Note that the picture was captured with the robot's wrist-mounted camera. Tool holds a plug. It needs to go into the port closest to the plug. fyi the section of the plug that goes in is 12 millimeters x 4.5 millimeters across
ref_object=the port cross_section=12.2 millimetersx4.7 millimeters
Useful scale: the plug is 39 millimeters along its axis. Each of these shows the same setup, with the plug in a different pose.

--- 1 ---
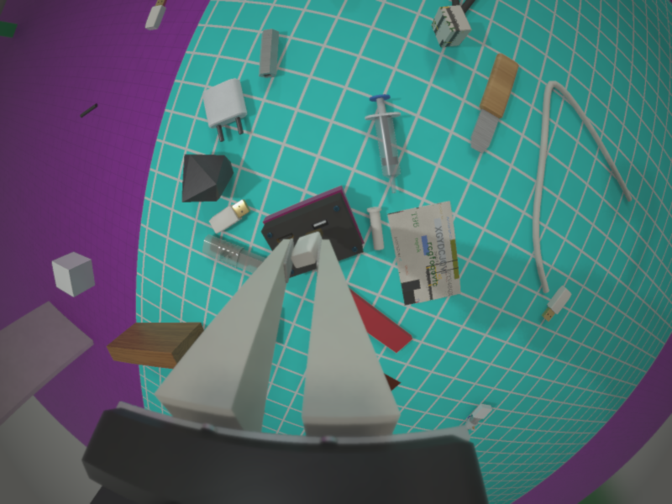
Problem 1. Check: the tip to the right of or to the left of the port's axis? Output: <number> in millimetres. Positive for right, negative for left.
-3.3
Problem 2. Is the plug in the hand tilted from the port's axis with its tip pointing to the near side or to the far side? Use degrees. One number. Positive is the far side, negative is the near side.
+2
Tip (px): (314, 233)

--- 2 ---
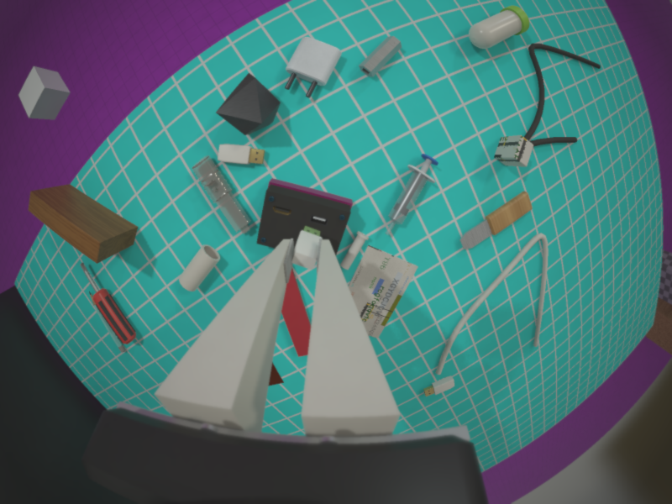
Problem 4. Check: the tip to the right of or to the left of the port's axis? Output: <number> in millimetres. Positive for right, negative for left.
-4.0
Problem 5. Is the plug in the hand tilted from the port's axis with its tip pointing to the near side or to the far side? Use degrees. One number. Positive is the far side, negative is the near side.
-2
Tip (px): (311, 231)
